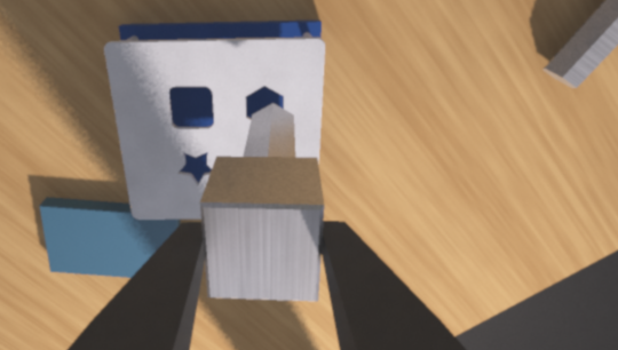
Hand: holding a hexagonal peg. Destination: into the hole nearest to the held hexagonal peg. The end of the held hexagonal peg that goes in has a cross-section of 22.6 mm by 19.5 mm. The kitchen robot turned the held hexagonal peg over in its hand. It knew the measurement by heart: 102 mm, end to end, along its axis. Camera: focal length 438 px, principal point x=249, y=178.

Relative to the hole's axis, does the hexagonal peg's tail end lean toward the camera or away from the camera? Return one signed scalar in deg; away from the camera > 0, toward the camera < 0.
-0.4
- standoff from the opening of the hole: 27.0 mm
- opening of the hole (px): x=264, y=107

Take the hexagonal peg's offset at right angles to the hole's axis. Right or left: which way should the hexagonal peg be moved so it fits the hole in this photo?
left

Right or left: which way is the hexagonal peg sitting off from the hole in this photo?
right
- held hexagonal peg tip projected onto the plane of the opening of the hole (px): x=271, y=108

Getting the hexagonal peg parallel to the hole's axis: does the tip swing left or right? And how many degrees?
3.1° left

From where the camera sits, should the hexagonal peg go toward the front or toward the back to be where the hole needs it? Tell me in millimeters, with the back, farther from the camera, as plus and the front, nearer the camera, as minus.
-1.0 mm

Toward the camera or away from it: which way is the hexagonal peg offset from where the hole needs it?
Away
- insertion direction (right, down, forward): [0.02, -0.45, 0.89]
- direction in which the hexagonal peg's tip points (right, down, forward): [0.08, -0.45, 0.89]
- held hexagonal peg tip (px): x=273, y=126
